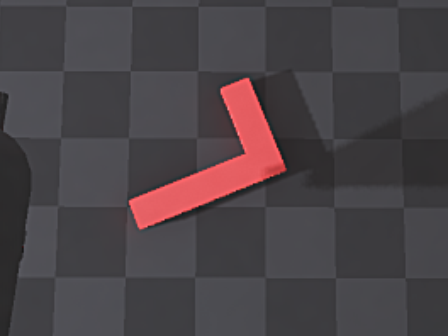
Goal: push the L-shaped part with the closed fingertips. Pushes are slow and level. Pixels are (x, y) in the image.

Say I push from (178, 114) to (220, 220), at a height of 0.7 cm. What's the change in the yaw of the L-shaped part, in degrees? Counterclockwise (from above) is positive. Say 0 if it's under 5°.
36
